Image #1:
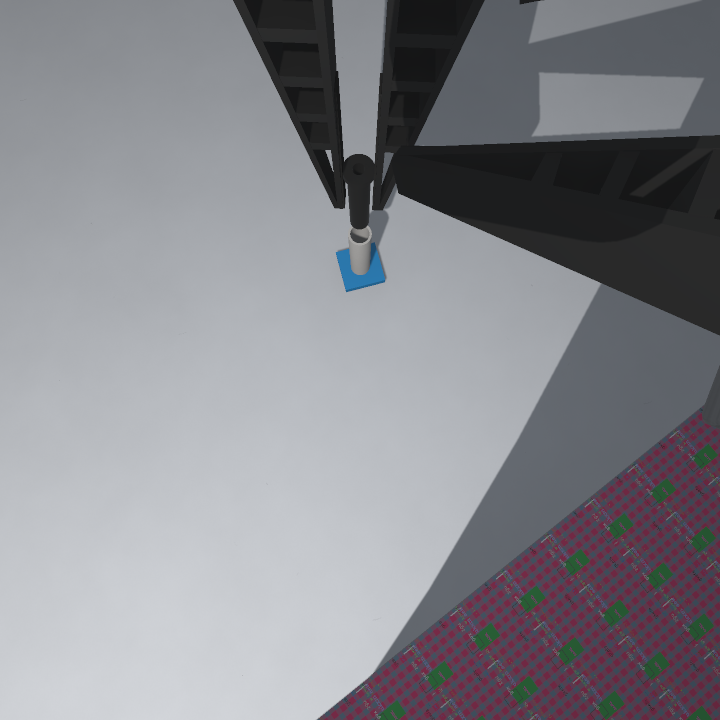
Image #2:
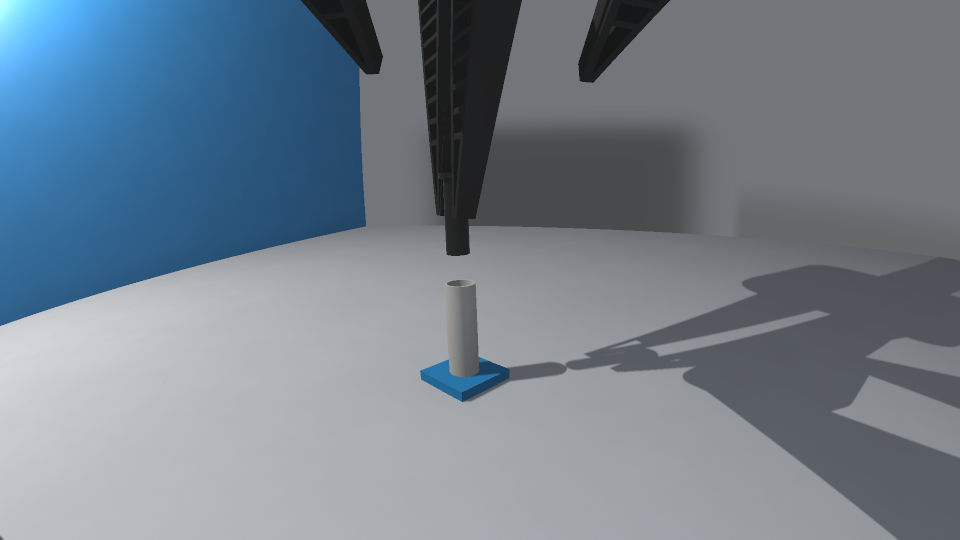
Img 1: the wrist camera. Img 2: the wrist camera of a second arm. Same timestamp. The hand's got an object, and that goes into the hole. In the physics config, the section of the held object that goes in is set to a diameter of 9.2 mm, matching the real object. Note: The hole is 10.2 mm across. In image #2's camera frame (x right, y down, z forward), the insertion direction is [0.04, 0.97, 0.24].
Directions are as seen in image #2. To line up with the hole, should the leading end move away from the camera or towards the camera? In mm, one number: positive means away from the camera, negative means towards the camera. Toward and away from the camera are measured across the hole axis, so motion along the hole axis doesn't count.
0.0
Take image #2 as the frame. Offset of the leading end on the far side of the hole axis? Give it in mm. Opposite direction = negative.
0.0
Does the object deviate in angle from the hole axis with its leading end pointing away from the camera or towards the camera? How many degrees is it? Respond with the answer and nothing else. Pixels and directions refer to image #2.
0°
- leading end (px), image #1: (359, 220)
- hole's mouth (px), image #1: (359, 234)
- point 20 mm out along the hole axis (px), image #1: (359, 209)
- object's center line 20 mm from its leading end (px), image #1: (359, 191)
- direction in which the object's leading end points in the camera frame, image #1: [0.01, 0.10, 0.99]
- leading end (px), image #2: (458, 253)
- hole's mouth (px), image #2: (459, 283)
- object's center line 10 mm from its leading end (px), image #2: (457, 228)
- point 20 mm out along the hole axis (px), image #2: (457, 233)
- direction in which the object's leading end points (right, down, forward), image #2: [0.03, 0.97, 0.24]
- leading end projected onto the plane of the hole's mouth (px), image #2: (459, 283)
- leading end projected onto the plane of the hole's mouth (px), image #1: (359, 234)
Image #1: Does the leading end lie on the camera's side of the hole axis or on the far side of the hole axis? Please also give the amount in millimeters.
0.1 mm to the camera's side
